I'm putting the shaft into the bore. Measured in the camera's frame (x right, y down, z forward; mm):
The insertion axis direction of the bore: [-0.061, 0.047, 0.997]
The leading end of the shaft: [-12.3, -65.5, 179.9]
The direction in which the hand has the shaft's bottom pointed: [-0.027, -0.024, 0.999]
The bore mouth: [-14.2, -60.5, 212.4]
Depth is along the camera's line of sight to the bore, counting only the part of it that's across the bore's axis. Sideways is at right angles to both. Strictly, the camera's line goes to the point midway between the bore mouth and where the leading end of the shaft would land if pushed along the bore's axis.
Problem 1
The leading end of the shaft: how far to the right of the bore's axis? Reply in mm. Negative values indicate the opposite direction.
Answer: 0.0

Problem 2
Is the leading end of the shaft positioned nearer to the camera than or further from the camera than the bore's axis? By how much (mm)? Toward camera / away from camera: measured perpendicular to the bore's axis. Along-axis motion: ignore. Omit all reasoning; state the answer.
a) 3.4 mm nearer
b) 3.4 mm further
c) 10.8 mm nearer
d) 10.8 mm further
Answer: b

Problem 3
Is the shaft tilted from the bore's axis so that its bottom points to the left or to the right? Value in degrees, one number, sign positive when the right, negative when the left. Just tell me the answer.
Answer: 2.0

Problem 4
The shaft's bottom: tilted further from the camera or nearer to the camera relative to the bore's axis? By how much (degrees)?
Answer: 4.1° further
